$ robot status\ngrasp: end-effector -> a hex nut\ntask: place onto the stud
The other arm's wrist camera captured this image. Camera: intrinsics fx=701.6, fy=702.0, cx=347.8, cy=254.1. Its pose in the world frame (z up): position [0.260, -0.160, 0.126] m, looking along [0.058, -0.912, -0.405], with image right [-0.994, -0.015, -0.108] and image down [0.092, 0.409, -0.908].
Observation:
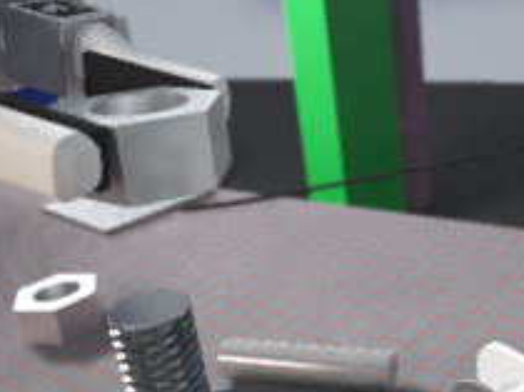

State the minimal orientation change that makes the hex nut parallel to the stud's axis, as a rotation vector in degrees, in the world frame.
[1, 3, 0]
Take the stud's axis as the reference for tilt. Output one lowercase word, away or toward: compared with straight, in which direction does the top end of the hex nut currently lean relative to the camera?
toward
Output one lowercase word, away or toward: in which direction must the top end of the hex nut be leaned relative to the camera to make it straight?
away
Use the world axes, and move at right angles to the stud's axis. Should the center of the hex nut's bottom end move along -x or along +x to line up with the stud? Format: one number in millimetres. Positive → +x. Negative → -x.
5.2
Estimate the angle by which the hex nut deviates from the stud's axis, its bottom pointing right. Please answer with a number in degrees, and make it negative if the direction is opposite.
-3
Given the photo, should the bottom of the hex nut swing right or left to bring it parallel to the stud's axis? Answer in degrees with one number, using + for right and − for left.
3
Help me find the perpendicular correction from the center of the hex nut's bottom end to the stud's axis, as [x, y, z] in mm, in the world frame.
[5.2, 4.4, 0.0]
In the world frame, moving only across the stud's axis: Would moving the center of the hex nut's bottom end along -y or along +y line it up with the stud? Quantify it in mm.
+y, 4.4 mm
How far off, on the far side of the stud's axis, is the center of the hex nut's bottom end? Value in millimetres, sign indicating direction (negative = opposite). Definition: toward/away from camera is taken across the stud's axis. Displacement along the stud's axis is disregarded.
2.3
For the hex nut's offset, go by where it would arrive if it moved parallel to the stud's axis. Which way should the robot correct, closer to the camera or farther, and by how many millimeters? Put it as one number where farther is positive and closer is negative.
-2.3 mm
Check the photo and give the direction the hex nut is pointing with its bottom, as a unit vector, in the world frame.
[0.06, -0.02, -1.00]
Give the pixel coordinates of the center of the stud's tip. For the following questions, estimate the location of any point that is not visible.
[148, 306]
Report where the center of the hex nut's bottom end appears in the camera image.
[154, 179]
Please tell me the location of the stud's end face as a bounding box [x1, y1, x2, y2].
[109, 288, 186, 325]
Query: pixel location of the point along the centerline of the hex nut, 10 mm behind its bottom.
[144, 124]
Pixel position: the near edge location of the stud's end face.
[151, 323]
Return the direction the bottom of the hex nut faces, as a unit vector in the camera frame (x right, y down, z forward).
[0.05, 0.90, 0.42]
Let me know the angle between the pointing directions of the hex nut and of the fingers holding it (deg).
78 deg
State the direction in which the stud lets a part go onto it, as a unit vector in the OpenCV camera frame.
[0.11, 0.91, 0.41]
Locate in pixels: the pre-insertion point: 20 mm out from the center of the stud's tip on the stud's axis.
[123, 207]
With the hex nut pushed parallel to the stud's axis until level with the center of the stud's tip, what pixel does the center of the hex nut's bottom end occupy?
[180, 293]
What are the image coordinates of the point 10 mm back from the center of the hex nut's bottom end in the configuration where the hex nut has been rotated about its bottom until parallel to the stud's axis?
[141, 124]
